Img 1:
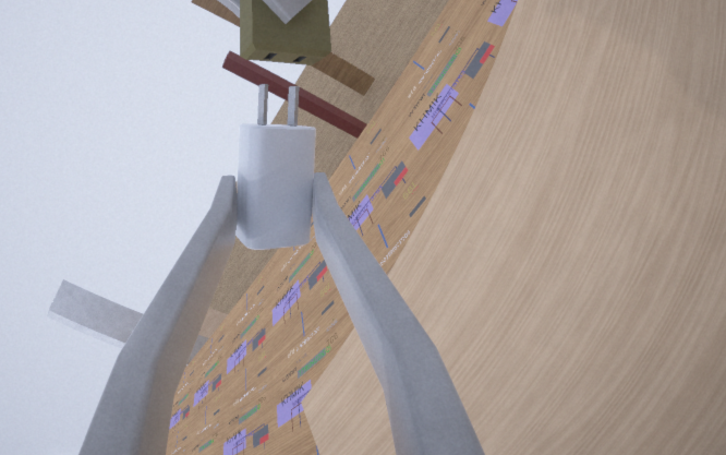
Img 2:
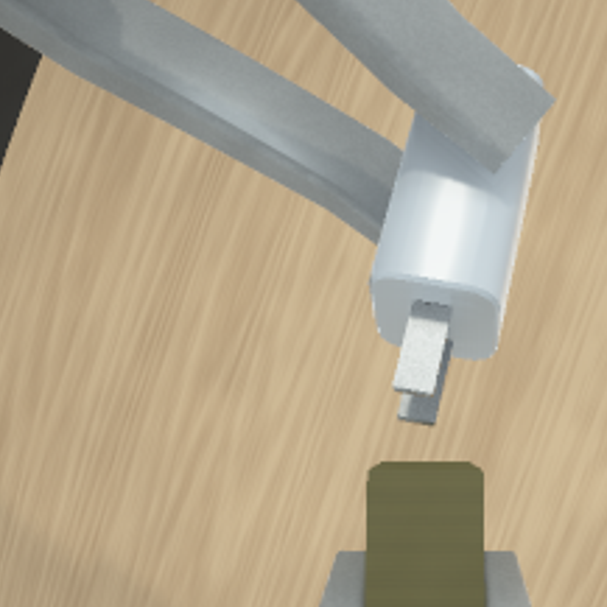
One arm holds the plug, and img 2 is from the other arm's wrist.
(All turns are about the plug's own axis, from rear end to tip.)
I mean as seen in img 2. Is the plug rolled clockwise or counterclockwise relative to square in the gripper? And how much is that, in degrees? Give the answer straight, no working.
Counterclockwise, 22°

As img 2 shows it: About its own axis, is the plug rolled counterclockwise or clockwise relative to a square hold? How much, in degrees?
Counterclockwise, 22°

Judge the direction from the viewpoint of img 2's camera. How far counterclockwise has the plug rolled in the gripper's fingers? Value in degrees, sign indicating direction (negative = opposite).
+22

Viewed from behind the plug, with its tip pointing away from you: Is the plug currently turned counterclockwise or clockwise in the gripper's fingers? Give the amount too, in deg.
Clockwise, 22°
